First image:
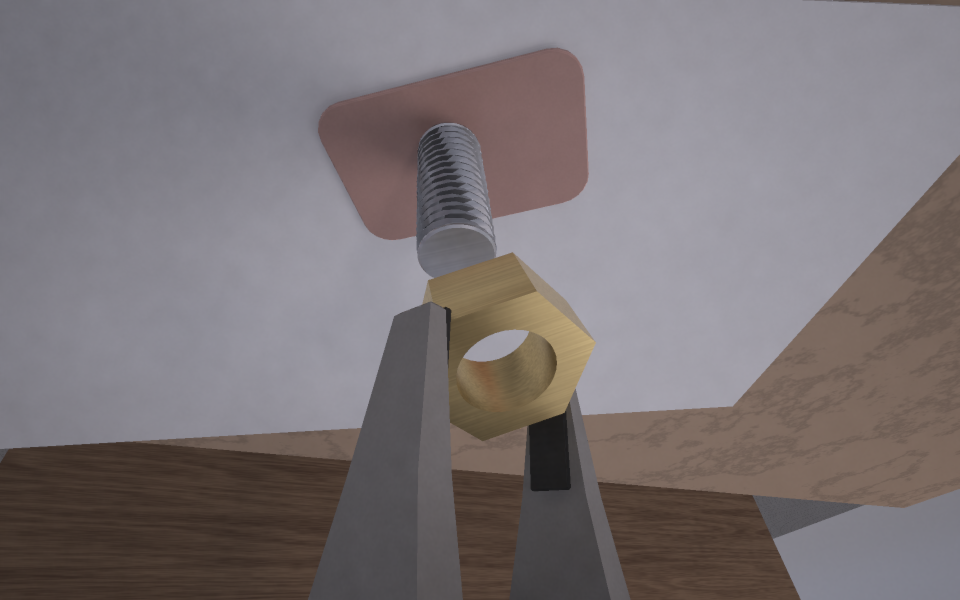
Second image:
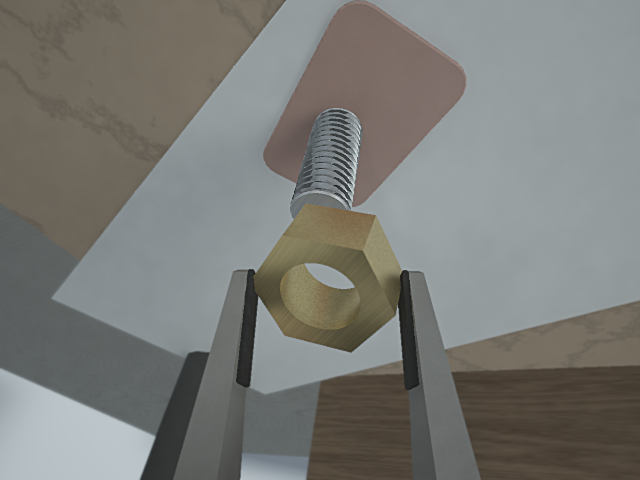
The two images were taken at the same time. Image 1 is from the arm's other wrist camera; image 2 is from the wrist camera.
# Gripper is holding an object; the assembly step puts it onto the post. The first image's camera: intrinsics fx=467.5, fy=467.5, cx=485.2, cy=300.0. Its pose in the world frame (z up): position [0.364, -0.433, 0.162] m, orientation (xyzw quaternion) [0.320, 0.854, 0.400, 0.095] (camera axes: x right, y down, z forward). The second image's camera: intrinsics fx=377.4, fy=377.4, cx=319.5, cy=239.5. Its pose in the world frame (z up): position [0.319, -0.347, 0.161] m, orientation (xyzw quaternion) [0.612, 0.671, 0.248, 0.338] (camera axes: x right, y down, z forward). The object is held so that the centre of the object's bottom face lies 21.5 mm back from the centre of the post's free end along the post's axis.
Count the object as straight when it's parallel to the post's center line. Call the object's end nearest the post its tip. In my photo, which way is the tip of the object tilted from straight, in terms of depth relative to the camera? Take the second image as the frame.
Away from the camera

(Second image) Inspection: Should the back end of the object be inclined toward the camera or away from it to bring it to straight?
The back end should be inclined 15.5° away from the camera.

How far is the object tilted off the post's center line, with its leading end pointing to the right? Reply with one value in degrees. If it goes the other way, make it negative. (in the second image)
10.2

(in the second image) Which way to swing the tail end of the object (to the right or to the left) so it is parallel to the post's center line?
Right

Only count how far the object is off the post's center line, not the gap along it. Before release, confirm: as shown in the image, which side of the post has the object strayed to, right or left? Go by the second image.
Right

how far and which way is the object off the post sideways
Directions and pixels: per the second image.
8.9 mm right

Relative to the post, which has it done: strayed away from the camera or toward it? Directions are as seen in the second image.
toward

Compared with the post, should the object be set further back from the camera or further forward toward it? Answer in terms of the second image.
Further back
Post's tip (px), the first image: (457, 256)
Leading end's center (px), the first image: (488, 325)
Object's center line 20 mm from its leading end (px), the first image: (507, 371)
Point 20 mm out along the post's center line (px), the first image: (461, 308)
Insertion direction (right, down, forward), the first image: [-0.09, -0.74, 0.66]
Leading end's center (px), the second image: (336, 259)
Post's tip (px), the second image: (319, 214)
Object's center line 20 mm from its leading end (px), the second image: (319, 297)
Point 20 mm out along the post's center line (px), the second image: (310, 255)
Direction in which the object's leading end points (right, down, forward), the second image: [0.29, -0.51, 0.81]
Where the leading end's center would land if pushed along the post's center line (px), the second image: (343, 214)
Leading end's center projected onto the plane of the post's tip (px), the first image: (481, 269)
